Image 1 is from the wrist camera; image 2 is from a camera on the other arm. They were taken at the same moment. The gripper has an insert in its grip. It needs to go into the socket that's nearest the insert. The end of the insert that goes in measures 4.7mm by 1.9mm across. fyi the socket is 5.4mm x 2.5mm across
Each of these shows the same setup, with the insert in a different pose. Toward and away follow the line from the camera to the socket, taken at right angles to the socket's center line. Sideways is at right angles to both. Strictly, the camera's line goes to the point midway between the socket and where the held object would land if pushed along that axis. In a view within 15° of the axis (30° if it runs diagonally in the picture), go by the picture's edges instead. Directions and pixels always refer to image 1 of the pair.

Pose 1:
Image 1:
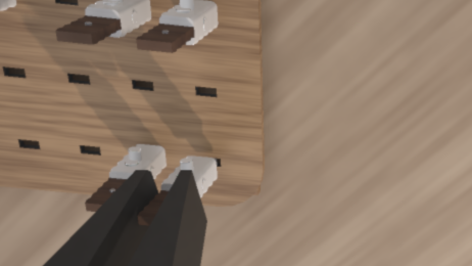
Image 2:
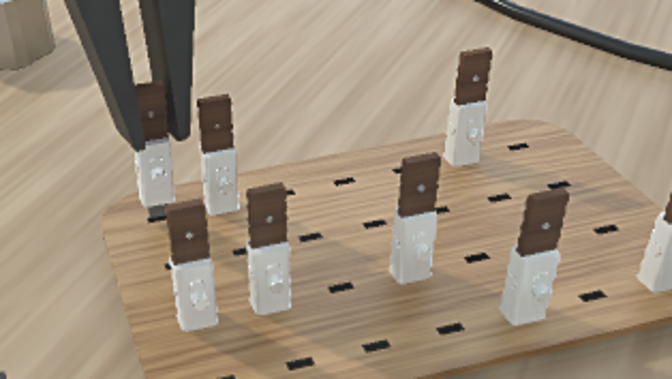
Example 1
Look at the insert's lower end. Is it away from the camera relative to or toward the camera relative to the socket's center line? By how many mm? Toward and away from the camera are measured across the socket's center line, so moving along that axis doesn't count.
Toward, 1 mm
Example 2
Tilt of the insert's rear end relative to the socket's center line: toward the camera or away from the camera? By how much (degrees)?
0 deg
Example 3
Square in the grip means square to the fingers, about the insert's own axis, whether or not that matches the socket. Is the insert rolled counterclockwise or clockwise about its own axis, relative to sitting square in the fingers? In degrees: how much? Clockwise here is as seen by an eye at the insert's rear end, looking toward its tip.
Clockwise, 4 deg
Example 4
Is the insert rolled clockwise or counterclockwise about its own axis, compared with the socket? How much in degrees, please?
Counterclockwise, 2 deg
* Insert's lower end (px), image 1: (208, 160)

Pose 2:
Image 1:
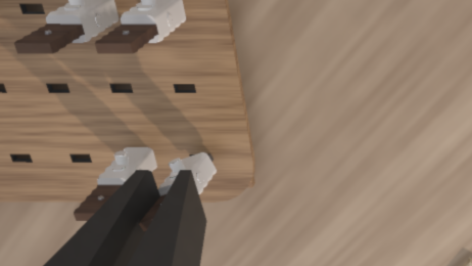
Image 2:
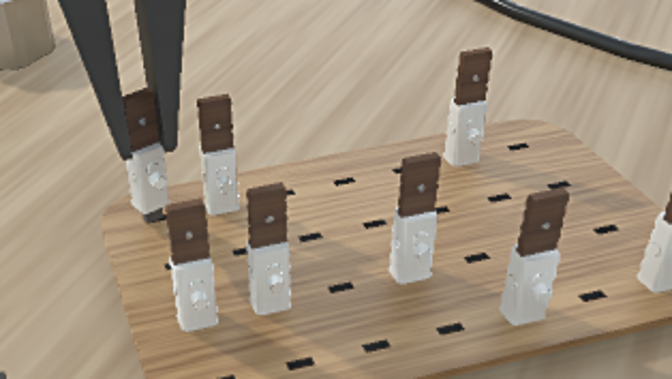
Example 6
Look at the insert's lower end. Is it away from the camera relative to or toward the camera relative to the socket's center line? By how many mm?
Toward, 1 mm
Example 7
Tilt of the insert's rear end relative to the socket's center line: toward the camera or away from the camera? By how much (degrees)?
Toward, 2 deg
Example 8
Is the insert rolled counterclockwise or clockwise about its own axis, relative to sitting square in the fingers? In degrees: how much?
Counterclockwise, 20 deg
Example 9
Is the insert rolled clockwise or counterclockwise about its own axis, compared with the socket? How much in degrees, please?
Counterclockwise, 20 deg
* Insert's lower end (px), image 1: (204, 158)

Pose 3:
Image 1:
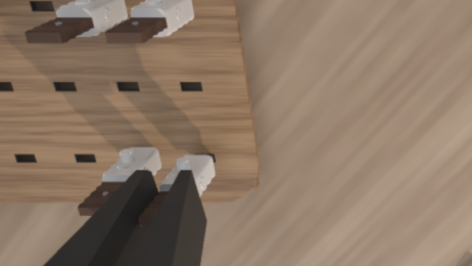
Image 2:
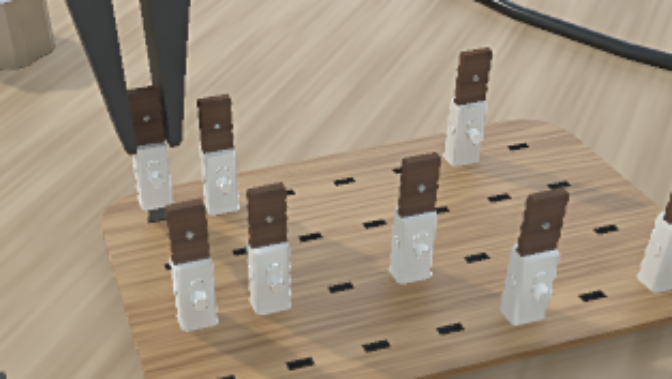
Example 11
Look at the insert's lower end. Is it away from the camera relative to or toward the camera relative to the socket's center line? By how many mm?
0 mm
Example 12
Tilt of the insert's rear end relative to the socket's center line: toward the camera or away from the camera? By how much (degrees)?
0 deg
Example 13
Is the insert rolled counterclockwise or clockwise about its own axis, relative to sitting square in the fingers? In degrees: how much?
0 deg
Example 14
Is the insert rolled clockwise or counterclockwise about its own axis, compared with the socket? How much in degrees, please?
0 deg
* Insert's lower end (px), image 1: (204, 158)
